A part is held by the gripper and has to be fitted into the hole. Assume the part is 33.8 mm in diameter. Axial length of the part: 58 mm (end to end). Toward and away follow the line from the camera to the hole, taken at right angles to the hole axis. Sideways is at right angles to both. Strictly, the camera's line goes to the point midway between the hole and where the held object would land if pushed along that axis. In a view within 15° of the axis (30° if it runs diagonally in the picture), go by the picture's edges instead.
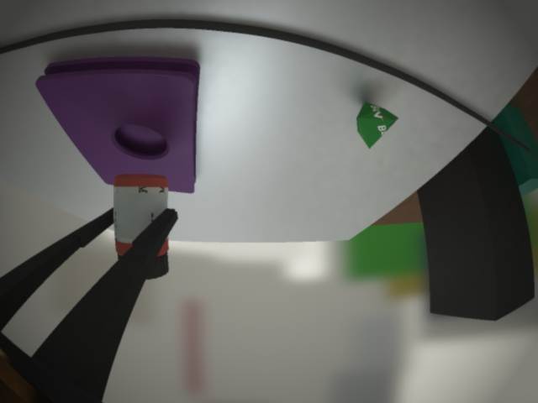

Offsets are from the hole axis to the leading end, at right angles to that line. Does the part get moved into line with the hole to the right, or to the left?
left

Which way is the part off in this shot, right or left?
It's off to the right.

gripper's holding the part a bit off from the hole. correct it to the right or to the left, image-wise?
to the left

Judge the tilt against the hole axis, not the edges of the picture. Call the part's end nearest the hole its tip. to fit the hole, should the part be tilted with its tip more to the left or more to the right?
right

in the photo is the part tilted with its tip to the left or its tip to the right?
left

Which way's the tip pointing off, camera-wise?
Toward the camera.
